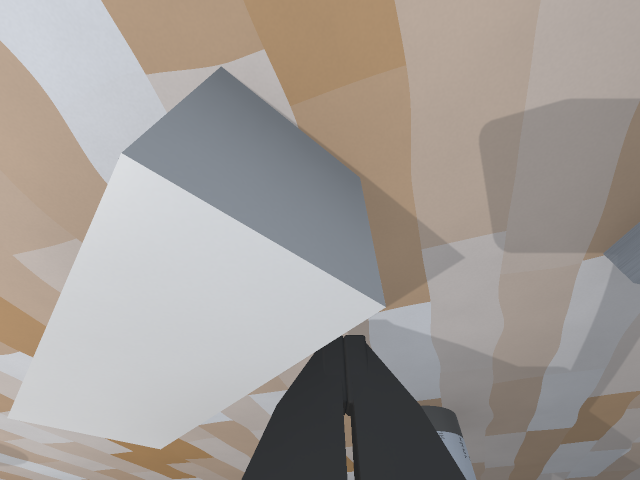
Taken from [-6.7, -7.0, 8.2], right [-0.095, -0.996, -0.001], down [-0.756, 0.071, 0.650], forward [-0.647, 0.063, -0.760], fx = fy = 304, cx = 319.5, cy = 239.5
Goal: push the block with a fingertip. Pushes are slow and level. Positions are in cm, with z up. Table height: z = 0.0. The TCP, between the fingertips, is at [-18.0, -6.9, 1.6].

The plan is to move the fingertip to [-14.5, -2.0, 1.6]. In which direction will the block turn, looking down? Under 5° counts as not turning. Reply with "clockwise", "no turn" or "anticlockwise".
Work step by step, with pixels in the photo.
The push goes from [342, 342] to [195, 294].
In the photo, it goes mostly left.
The center of mass is at [184, 297]. Projected to the push's height, it's at [193, 276].
The push's line passes below the center of mass.
Pushing left, below the center of mass, turns it clockwise.
Answer: clockwise
